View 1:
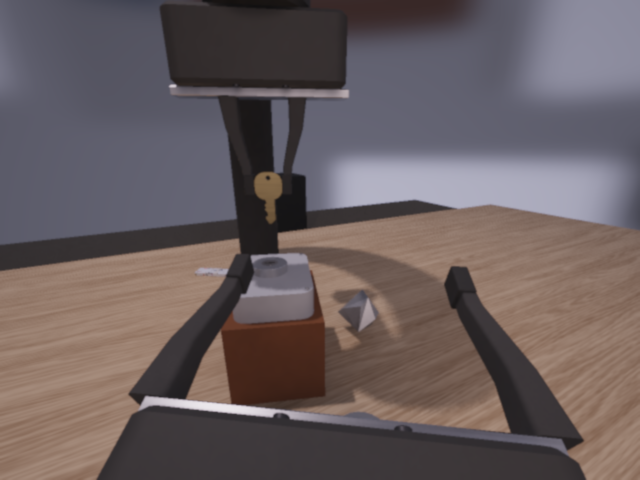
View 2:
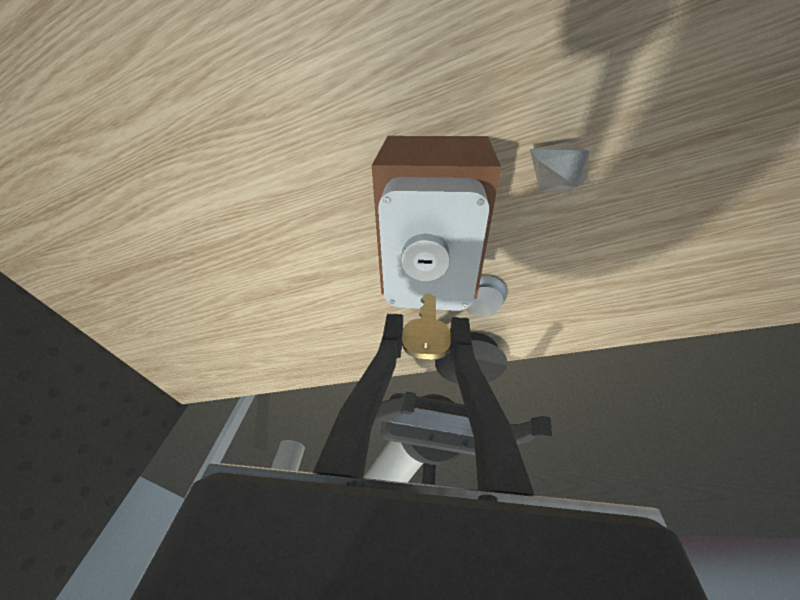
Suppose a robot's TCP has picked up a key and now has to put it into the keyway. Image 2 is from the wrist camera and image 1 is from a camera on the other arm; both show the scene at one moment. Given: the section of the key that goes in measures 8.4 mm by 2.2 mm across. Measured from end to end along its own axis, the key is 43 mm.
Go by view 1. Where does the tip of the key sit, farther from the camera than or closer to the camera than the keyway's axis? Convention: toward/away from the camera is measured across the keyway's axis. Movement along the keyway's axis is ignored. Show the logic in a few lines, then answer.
View 1: leading end at (270,222), keyway at (269,262)
View 2: leading end at (428,294), keyway at (425,261)
Let g be the gap along the axis, d the offset away from view 1's camera, and s the offset to the right in view 1
s ≈ 3.3 mm
In view 1 it looks 34.2 mm out along the axis: 0.93 g + 0.37 d = 34.2
In view 2 it looks 17.6 mm out along the axis: 0.55 g - 0.83 d - 0.08 s = 17.6
Solving: g = 35.9 mm, d = 2.3 mm
Final answer: farther
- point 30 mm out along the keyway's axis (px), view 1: (267,230)
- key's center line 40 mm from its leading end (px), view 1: (267,175)
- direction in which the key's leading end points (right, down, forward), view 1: [0.00, 0.94, 0.33]
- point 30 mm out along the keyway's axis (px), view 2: (422,291)
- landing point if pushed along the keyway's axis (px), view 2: (430,258)
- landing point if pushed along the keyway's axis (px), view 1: (273,261)
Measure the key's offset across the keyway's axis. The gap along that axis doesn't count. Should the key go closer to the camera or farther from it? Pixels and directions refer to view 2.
Farther
